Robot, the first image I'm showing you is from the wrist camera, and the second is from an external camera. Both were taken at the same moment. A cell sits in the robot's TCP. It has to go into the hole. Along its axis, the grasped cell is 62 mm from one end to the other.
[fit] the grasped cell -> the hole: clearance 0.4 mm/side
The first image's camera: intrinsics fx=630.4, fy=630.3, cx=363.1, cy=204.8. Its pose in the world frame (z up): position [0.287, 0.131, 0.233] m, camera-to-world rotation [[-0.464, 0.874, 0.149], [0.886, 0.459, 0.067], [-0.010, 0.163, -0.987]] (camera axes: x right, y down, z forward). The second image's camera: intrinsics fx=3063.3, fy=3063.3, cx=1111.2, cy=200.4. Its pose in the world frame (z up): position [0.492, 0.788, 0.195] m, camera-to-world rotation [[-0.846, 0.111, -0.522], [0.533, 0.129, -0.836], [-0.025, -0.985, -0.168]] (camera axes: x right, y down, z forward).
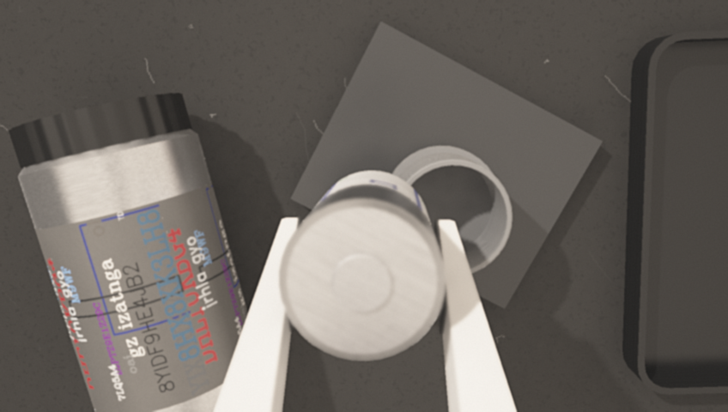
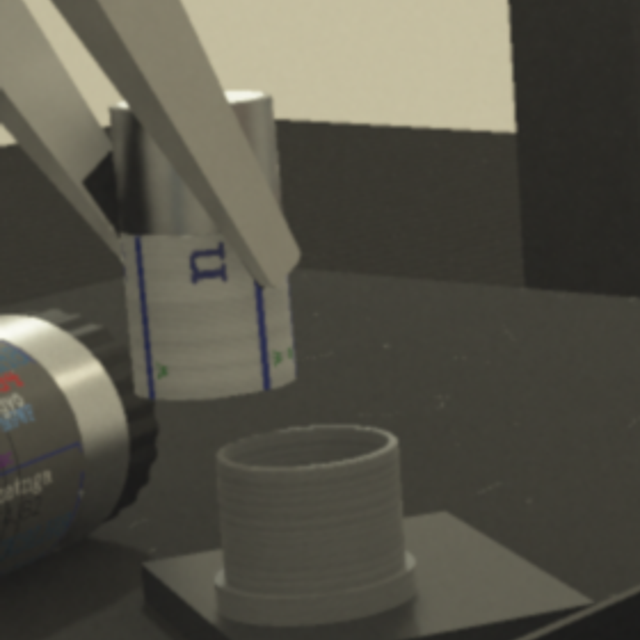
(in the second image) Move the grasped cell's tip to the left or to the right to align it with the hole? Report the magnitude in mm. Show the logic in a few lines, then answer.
Tip at (216, 385), hole at (306, 446)
Gap along the axis ≈ 10.8 mm
Pushed straight in, it lands at (220, 434)
Its miss has a component of 85.6 px to the left
Scale that way ≈ 4.93 px/mm
Offset = 85.6 / 4.93 = 17.4 mm
Answer: right, 17.4 mm
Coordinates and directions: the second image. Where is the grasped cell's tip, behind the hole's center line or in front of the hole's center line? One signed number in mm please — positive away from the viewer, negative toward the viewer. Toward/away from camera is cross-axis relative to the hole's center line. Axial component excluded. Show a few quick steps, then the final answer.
The second image: tip at (216, 385), hole at (306, 446)
The first image: tip at (372, 226), hole at (452, 219)
Let g be the gap along the axis, d the offset away from the second image's camera, and s the offset to the right in the second image
s ≈ -17.3 mm
In the second image it looks 14.6 mm out along the axis: 0.97 g + 0.23 d = 14.6
In the first image it looks -11.5 mm out along the axis: 0.22 g - 0.96 d - 0.18 s = -11.5
Solving: g = 10.9 mm, d = 17.7 mm
Answer: 17.7
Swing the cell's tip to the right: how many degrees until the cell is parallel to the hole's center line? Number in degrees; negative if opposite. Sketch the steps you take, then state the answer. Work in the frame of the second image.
Tip at (216, 385)
30 mm back along its center line: (203, 245)
If it were straight, that would be at (205, 246)
The difference has a component of 2.0 px to the left
At about 4.95 px/mm, that's 2.0 / 4.95 = 0.4 mm
Its back end leans asin(0.4 / 30) = 1° that way, so its tip points to the right
Answer: -1
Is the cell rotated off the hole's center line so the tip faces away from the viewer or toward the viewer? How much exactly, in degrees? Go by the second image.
toward, 2°
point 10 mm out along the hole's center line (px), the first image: (457, 225)
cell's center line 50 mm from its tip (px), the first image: (364, 268)
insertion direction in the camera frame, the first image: [0.01, -0.16, 0.99]
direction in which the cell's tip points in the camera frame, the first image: [0.05, -0.14, 0.99]
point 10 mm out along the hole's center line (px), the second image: (303, 400)
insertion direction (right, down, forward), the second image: [0.03, 0.99, 0.17]
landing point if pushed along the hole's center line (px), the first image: (372, 220)
